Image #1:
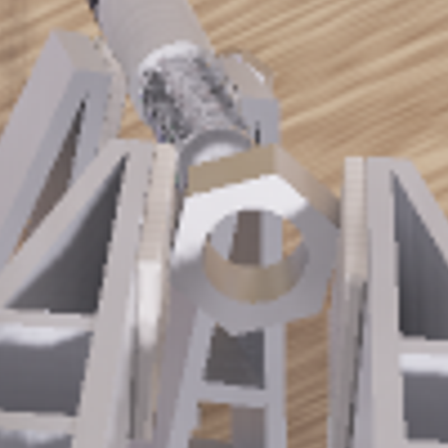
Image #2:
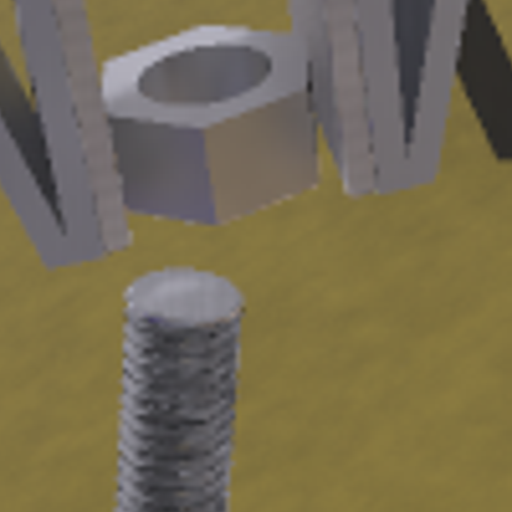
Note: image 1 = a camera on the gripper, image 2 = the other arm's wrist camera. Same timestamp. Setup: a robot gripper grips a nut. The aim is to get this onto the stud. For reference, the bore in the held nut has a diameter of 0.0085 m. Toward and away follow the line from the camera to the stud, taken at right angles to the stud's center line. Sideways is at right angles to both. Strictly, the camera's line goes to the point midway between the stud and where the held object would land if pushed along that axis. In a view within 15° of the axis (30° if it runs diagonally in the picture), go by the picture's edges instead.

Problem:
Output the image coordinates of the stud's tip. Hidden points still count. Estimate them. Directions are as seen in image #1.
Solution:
(217, 167)
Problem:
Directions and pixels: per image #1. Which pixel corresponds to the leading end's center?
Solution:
(254, 221)
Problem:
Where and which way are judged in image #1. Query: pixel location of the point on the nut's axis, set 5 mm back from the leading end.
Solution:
(254, 246)
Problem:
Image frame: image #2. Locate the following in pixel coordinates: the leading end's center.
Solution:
(219, 173)
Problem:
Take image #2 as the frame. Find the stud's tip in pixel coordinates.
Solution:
(184, 293)
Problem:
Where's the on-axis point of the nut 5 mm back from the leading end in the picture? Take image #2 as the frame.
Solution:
(208, 101)
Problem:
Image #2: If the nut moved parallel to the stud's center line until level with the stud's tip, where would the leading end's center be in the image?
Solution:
(210, 301)
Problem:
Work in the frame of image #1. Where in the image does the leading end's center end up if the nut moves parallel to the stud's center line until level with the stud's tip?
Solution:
(234, 179)
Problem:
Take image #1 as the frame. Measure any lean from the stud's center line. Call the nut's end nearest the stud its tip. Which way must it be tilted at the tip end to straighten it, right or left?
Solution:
left
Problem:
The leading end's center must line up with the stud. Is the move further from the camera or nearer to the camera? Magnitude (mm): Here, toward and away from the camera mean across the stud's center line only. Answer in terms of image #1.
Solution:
nearer, 2 mm
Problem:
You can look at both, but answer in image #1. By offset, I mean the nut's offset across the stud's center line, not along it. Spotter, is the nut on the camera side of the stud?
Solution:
No
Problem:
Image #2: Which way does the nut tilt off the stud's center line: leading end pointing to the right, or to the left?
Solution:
right
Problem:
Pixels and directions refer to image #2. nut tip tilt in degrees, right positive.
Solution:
11
